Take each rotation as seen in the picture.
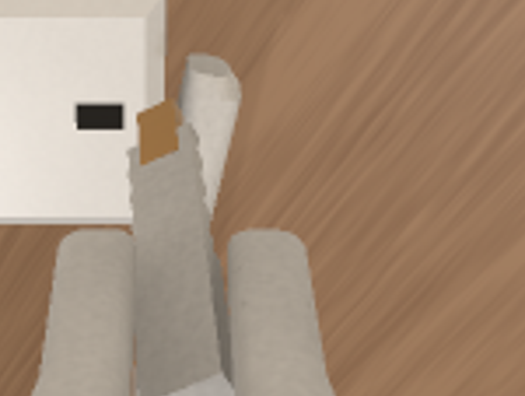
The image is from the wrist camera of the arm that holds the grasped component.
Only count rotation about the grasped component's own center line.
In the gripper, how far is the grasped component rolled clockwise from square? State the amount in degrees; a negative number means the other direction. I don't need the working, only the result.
-27

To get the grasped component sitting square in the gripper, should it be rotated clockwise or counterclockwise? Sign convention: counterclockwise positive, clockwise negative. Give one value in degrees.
-27

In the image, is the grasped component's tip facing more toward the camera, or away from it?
away
